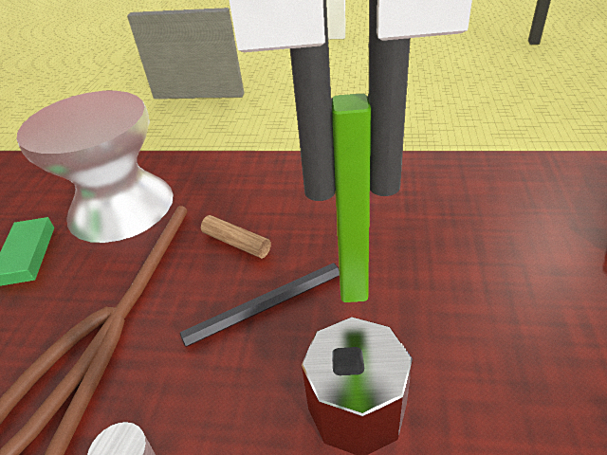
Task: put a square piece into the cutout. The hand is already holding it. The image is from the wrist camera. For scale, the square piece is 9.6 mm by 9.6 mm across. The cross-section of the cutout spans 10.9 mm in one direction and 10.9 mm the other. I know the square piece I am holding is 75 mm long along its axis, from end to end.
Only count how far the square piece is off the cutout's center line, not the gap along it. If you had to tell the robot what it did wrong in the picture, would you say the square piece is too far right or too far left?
I'd say it's too far right.

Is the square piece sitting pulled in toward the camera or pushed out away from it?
Pushed out away from the camera, 19.0 mm.
